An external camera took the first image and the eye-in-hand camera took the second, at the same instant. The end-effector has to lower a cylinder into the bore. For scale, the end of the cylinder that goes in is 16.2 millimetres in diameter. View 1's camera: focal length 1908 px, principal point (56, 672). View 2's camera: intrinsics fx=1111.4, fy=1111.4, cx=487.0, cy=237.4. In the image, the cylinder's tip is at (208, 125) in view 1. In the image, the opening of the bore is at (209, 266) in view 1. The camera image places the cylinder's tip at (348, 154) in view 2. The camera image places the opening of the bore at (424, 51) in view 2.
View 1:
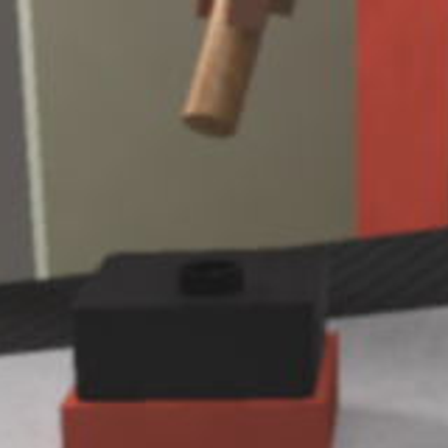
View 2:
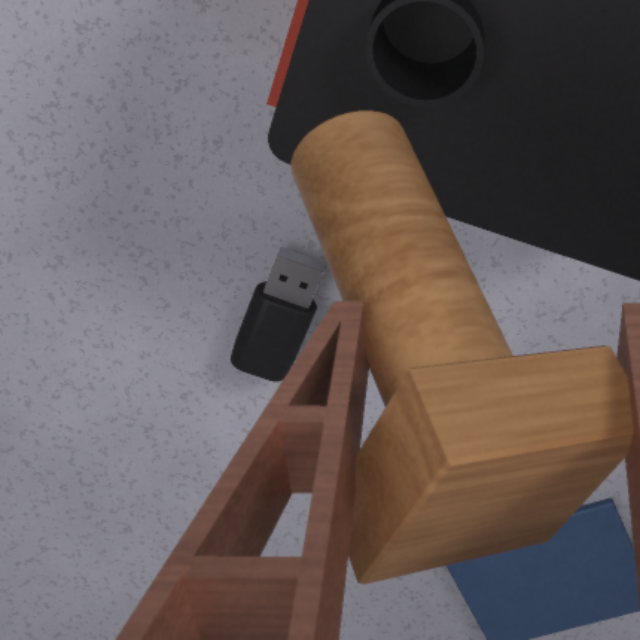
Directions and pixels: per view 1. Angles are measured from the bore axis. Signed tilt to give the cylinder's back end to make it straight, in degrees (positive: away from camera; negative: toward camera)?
-29.9°
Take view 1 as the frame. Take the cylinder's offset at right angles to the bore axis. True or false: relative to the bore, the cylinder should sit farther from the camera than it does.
True
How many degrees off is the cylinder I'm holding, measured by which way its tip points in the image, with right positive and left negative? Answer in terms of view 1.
-16.9°
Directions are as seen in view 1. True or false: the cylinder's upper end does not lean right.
false
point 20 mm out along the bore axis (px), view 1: (207, 199)
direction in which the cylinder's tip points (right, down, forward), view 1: [-0.27, 0.96, -0.08]
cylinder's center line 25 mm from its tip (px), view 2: (413, 299)
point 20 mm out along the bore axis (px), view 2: (417, 97)
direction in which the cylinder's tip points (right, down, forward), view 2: [-0.38, -0.76, 0.53]
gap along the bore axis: 42.3 mm
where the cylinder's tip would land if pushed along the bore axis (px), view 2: (378, 46)
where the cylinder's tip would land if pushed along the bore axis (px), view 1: (213, 271)
